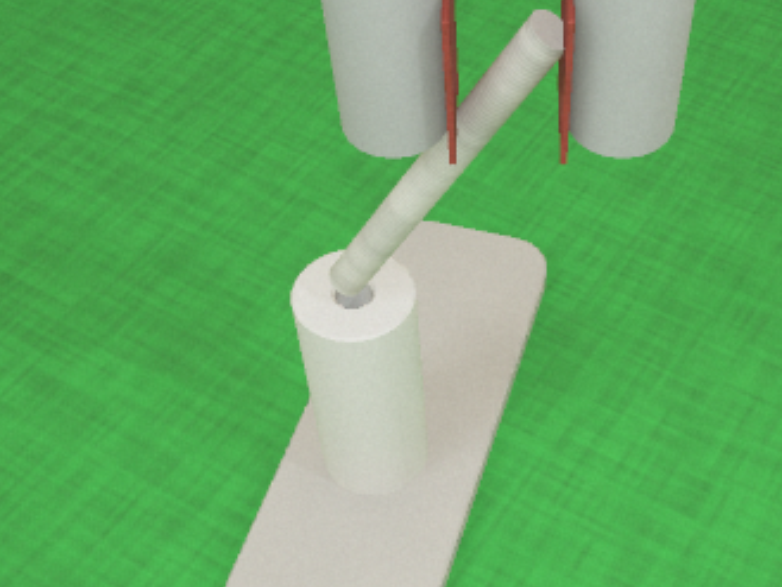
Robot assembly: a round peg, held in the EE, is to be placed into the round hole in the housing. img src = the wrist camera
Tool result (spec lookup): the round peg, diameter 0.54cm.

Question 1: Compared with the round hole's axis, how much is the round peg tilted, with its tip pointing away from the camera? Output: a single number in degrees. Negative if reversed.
13.6

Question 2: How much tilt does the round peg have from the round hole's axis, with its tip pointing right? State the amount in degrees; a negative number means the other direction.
-28.7

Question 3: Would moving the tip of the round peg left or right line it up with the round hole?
right

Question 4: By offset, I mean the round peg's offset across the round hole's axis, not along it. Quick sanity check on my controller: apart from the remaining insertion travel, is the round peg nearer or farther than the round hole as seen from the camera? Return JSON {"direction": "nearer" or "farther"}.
{"direction": "nearer"}

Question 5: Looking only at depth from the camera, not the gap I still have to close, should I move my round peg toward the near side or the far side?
Toward the far side.

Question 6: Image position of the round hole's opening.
(353,292)

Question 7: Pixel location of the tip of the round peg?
(345,279)

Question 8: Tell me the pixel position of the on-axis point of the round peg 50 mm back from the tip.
(527,58)

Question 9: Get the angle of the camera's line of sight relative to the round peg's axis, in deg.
40.5°

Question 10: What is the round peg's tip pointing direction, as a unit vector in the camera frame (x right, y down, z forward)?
[-0.52, 0.37, 0.77]

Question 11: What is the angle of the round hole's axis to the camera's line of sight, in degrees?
43.1°

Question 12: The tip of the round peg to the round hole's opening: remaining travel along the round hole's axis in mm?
4 mm

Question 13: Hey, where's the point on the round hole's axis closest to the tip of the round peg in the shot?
(350,275)

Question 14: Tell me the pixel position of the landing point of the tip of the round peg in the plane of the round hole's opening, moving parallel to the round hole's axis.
(348,296)
